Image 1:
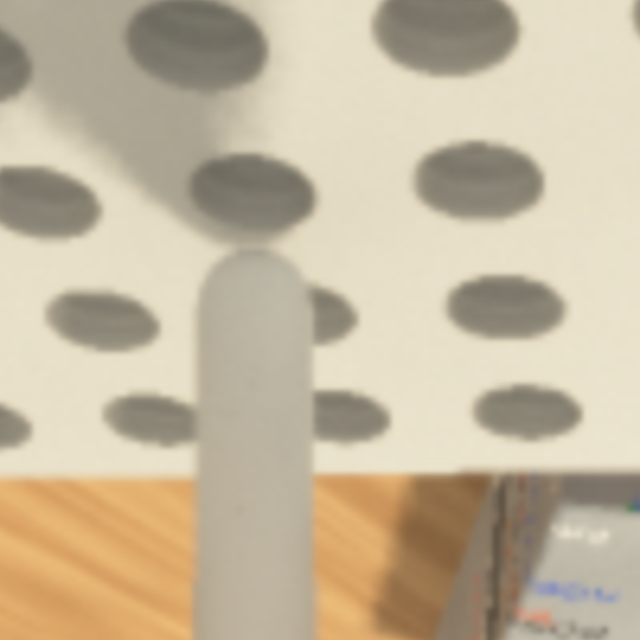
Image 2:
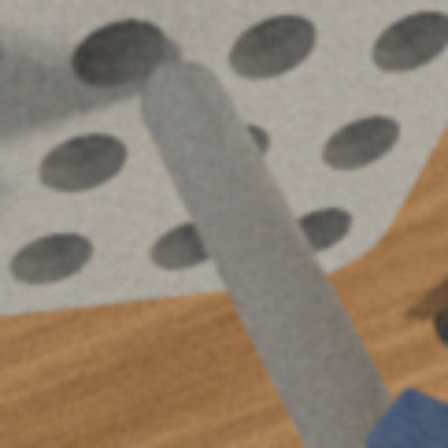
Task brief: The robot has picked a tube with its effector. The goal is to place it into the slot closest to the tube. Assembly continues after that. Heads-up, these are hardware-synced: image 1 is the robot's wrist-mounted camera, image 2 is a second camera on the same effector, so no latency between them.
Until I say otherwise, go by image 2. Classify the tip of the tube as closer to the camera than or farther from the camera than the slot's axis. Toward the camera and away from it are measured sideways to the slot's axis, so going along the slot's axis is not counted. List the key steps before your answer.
Image 2: tip at (169, 76), slot at (119, 53)
Image 1: tip at (254, 258), slot at (252, 193)
Let g be the gap along the axis, d the offset away from image 2's camera, and s the offset to the right in image 2
s ≈ 3.5 mm
In image 2 it looks 3.5 mm out along the axis: 0.78 g + 0.62 d - 0.01 s = 3.5
In image 1 it looks 0.7 mm across the axis (right is positive): -0.7 d + 0.71 s = 0.7
Solving: g = 2.5 mm, d = 2.6 mm
Final answer: farther
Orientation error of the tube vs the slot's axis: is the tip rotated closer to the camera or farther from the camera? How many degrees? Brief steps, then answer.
Tip at (169, 76)
30 mm back along its center line: (293, 316)
If it were straight, that would be at (278, 338)
The difference has a component of 13.3 px closer to the camera
At about 5.56 px/mm, that's 13.3 / 5.56 = 2.4 mm
Its back end leans asin(2.4 / 30) = 5° that way, so its tip points farther from the camera
Final answer: 5° farther
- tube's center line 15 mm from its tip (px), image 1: (254, 446)
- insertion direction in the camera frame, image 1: [0.10, -0.94, 0.32]
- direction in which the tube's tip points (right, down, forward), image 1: [0.00, -0.94, 0.33]
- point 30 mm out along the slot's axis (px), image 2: (225, 317)
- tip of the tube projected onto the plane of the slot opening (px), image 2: (161, 56)
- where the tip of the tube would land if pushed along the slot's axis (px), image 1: (257, 229)
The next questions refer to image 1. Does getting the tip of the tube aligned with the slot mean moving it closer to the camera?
yes
